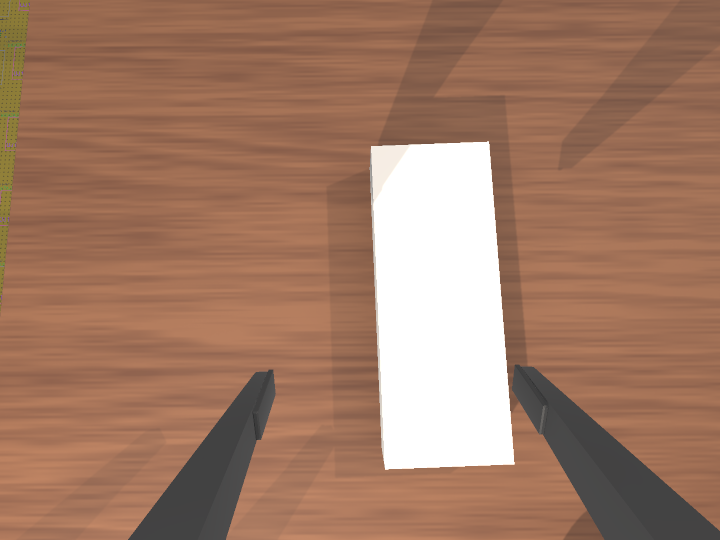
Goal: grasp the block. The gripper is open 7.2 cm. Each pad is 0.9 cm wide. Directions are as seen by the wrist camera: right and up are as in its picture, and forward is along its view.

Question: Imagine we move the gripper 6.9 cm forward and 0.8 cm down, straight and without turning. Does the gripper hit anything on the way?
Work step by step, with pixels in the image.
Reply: Path of the gripper's tip: (393, 379) to (381, 355)
Height above the table: 7.7 cm to 0.8 cm
After 4.9 cm, a finger hits the block at (471, 367).
Answer: Yes.

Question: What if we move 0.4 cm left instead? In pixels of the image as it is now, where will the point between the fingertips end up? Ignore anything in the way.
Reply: (381, 379)

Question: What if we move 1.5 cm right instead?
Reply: (444, 379)
